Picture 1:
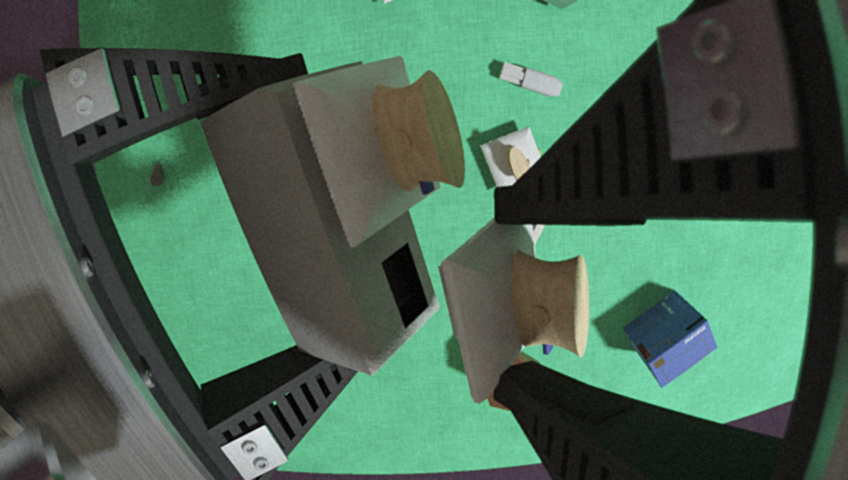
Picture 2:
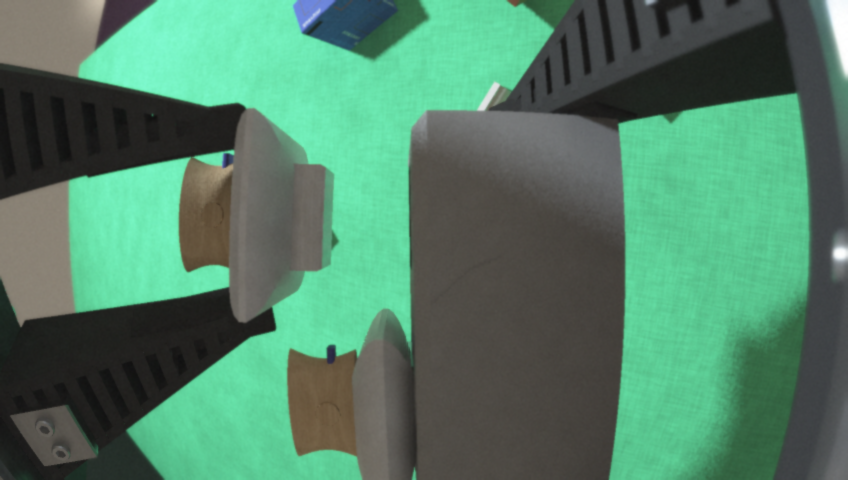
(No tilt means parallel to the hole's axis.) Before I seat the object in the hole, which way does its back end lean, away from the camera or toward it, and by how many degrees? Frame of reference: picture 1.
Away from the camera, by 2.0 degrees.

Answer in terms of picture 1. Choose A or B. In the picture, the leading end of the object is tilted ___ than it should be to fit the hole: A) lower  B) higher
B

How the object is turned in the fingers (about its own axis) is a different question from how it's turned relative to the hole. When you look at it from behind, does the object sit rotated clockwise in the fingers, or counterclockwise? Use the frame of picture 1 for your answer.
counterclockwise

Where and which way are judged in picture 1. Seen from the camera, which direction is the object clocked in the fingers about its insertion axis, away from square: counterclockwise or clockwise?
counterclockwise

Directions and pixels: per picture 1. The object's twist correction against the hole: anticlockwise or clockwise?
The twist correction is anticlockwise.

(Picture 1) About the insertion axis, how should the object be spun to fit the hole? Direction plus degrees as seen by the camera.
CCW 2.1°

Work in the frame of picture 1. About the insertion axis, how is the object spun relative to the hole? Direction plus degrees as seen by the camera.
CW 2.1°
